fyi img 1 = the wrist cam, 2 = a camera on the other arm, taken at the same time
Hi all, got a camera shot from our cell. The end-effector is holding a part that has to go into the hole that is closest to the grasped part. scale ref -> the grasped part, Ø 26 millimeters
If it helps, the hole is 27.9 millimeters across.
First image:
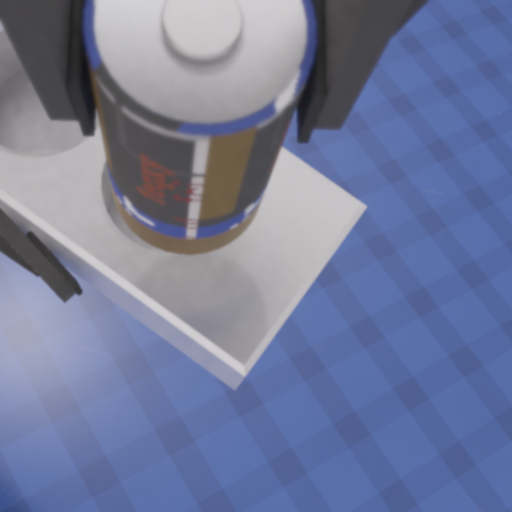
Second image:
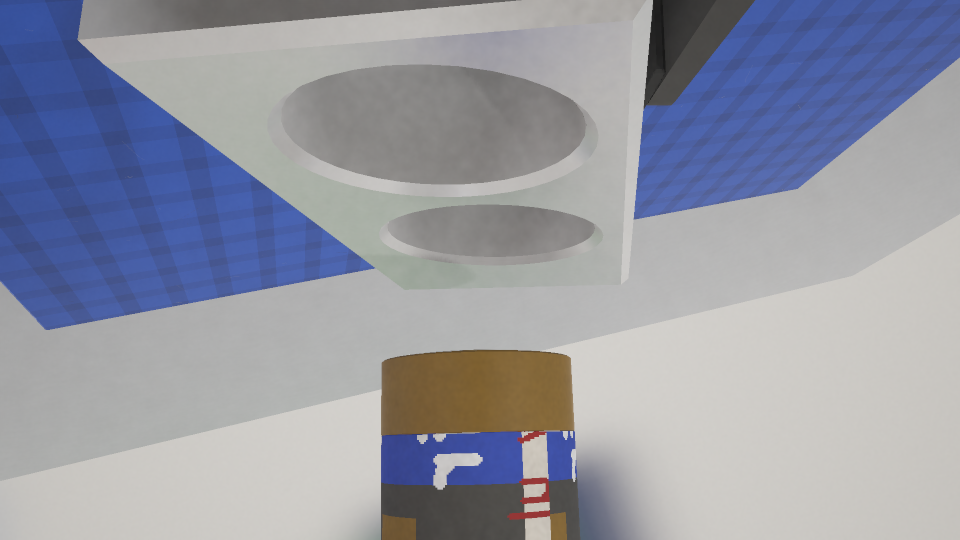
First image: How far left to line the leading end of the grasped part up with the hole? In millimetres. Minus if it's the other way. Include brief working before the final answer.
Tip at [188, 182], hole at [173, 181]
Gap along the axis ≈ 15.6 mm
Pushed straight in, it lands at [188, 209]
Its miss has a component of 13.5 px right
Scale that way ≈ 5.25 px/mm
Offset = 13.5 / 5.25 = 2.6 mm
Final answer: 2.6

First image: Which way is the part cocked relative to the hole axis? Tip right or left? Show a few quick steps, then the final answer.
Tip at [188, 182]
50 mm back along its center line: [202, 24]
If it were straight, that would be at [186, 32]
The difference has a component of 15.4 px right
At about 9.09 px/mm, that's 15.4 / 9.09 = 1.7 mm
Its rear end leans asin(1.7 / 50) = 2° that way, so its tip points left
Final answer: left

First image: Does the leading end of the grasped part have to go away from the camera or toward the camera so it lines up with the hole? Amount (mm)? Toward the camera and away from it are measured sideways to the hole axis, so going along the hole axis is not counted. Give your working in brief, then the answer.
The first image: tip at [188, 182], hole at [173, 181]
The second image: tip at [476, 359], hole at [490, 239]
Let g be the gap along the axis, d the offset away from the first image's camera, and s the offset to the right in the first image
s ≈ 2.6 mm
In the first image it looks -0.2 mm out along the axis: 0.33 g + 0.94 d - 0.02 s = -0.2
In the second image it looks 16.6 mm out along the axis: 0.96 g - 0.2 d + 0.18 s = 16.6
Solving: g = 15.6 mm, d = -5.6 mm
Final answer: 5.6 mm away

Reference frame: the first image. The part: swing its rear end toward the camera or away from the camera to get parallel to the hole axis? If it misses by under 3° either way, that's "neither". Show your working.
Tip at [188, 182]
50 mm back along its center line: [202, 24]
If it were straight, that would be at [186, 32]
The difference has a component of 7.7 px away from the camera
At about 8.31 px/mm, that's 7.7 / 8.31 = 0.9 mm
Its rear end leans asin(0.9 / 50) = 1° that way, so its tip points toward the camera
Final answer: neither

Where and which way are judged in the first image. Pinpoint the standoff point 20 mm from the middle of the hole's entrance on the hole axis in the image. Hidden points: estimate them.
[171, 142]

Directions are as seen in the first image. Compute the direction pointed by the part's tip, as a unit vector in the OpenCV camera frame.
[-0.10, 0.22, 0.97]

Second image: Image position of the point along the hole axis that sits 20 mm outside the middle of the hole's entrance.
[489, 388]

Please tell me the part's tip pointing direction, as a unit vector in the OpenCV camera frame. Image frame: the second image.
[-0.03, -0.98, 0.22]

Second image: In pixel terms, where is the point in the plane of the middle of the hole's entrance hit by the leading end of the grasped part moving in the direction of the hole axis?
[477, 250]

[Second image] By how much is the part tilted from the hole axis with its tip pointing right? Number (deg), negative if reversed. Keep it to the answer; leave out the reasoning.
-2

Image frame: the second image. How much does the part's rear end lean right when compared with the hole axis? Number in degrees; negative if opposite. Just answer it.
2

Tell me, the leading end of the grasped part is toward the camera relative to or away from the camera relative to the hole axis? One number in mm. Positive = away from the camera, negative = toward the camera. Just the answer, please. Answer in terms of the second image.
5.9

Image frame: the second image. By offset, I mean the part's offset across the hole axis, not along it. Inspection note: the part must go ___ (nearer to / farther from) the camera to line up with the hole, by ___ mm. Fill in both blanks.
Nearer to, 5.9 mm
